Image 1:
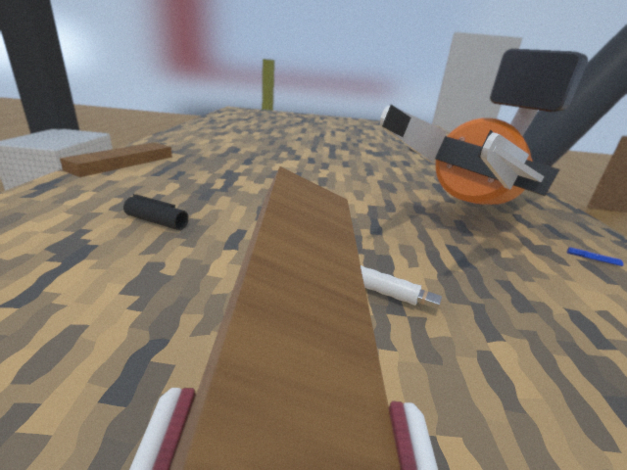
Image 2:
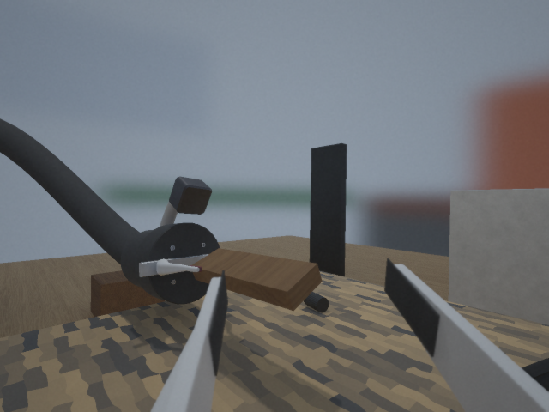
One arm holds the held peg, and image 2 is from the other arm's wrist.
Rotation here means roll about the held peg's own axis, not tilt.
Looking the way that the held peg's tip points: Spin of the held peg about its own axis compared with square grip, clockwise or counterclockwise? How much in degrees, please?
23° clockwise
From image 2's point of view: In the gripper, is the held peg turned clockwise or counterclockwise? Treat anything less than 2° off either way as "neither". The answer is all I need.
Counterclockwise
